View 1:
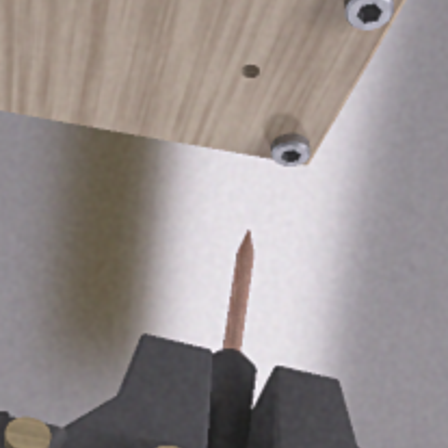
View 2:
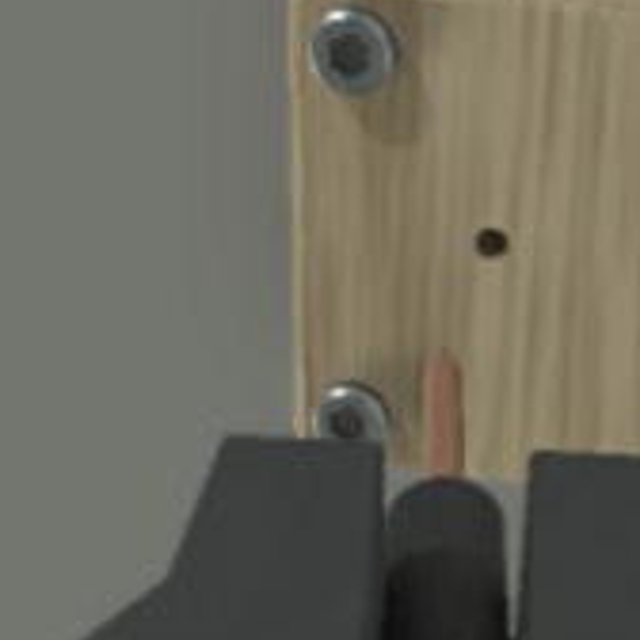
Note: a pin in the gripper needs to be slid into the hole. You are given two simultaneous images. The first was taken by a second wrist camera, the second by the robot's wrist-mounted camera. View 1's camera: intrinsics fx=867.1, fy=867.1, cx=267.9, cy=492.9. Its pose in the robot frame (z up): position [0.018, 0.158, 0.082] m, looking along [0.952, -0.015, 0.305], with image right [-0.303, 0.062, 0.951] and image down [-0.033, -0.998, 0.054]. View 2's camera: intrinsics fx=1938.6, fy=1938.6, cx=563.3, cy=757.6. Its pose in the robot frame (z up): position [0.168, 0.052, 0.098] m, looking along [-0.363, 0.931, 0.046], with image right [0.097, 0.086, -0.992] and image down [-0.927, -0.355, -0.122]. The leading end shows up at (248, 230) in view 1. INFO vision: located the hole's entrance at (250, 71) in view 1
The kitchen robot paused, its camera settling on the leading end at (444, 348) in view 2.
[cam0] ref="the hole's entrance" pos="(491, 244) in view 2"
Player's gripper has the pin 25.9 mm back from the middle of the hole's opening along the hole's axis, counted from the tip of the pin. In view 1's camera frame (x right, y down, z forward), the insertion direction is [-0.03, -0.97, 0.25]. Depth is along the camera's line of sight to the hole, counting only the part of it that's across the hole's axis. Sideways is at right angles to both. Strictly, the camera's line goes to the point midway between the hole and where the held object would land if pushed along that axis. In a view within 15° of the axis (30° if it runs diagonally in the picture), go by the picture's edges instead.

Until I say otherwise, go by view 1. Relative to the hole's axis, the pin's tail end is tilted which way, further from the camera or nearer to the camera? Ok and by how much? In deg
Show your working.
If it were straight, the pin would be seen about 59° from end-on
It's seen about 53° from end-on
Its tail end leans 59 - 53 = 6° nearer to the camera, so its leading end points further from the camera
Answer: 6 deg nearer
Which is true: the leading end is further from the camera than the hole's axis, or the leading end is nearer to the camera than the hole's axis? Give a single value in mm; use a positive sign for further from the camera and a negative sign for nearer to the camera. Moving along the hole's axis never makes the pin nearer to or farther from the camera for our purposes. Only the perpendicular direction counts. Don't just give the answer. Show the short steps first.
View 1: leading end at (248, 230), hole at (250, 71)
View 2: leading end at (444, 348), hole at (491, 244)
Let g be the gap along the axis, d the offset away from view 1's camera, and s the offset to the right in view 1
s ≈ -0.8 mm
In view 1 it looks 21.3 mm out along the axis: 0.76 g + 0.65 d = 21.3
In view 2 it looks 8.1 mm out along the axis: 0.4 g - 0.76 d + 0.51 s = 8.1
Solving: g = 25.9 mm, d = 2.5 mm
Answer: +2.5
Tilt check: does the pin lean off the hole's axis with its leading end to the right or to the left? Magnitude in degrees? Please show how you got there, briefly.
Leading end at (248, 230)
30 mm back along its center line: (222, 410)
If it were straight, that would be at (253, 421)
The difference has a component of 29.6 px to the left
At about 7.21 px/mm, that's 29.6 / 7.21 = 4.1 mm
Its tail end leans asin(4.1 / 30) = 8° that way, so its leading end points to the right
Answer: 8 deg right
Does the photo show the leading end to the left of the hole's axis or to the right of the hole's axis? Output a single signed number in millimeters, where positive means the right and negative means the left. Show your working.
Leading end at (248, 230), hole at (250, 71)
Gap along the axis ≈ 25.9 mm
Pushed straight in, it lands at (245, 83)
Its miss has a component of 5.1 px to the left
Scale that way ≈ 6.44 px/mm
Offset = 5.1 / 6.44 = 0.8 mm
Answer: -0.8
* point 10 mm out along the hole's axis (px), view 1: (251, 127)
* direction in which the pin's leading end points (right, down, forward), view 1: [0.11, -0.93, 0.35]
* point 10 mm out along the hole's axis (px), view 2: (474, 292)
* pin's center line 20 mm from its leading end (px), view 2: (444, 500)
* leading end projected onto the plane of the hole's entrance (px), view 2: (493, 214)
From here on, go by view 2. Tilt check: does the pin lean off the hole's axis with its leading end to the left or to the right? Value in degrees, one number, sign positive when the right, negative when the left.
-10
